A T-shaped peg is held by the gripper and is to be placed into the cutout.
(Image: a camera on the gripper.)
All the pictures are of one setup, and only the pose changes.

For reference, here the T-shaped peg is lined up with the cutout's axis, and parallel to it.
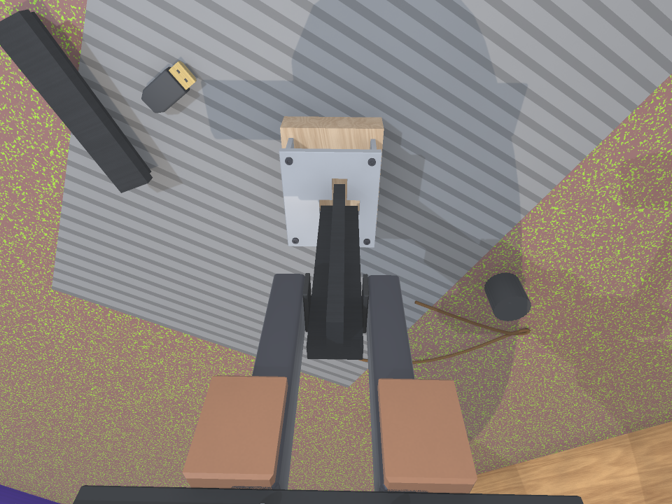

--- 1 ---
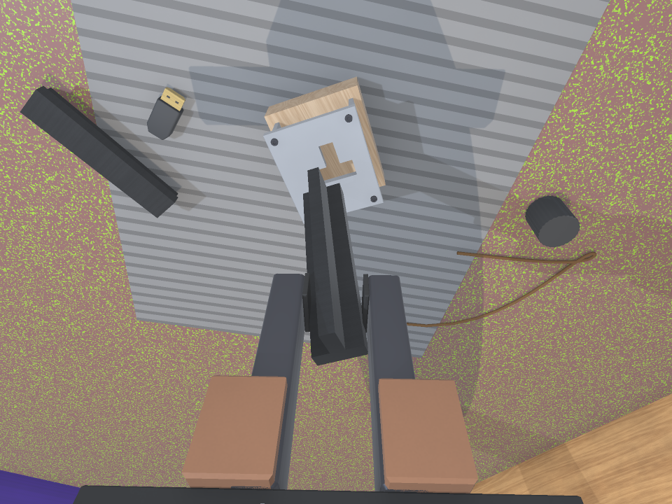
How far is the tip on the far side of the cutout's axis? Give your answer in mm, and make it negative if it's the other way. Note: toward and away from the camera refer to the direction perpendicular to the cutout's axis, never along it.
1.5
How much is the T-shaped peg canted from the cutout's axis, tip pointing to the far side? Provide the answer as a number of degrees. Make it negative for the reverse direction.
-8
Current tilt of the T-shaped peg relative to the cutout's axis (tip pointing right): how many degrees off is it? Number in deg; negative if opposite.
-7
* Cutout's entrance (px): (332, 162)
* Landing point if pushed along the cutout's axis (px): (321, 163)

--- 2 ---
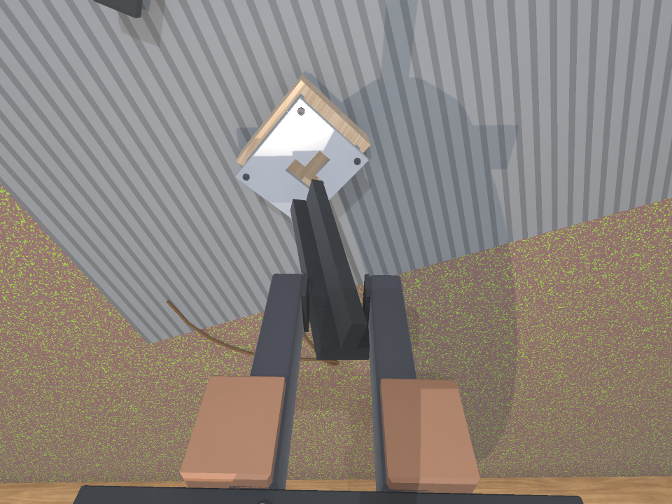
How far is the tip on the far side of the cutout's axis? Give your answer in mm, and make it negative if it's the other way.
3.0
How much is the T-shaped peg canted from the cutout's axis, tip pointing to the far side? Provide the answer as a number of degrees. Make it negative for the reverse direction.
-6
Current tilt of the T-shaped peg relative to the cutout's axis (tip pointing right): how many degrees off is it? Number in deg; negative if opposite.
-9
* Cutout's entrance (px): (312, 169)
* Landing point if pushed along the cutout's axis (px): (313, 173)

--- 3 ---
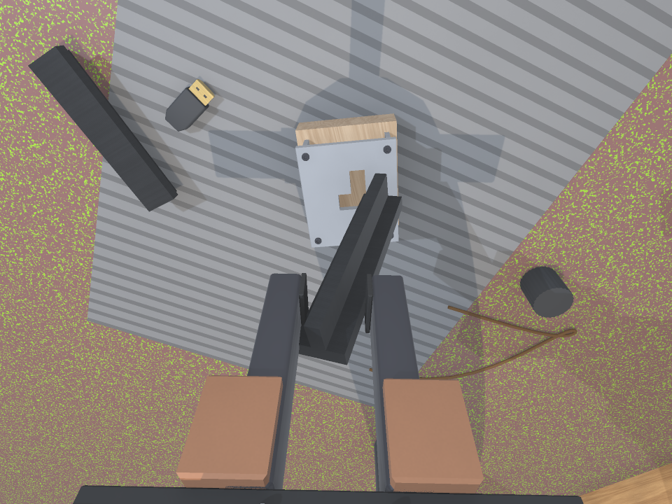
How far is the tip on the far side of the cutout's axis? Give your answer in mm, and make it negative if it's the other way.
-3.5
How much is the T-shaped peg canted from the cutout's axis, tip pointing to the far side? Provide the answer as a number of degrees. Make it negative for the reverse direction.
-12
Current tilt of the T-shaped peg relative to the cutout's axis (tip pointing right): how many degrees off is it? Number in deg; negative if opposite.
19
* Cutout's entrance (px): (358, 190)
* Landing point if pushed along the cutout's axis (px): (380, 182)
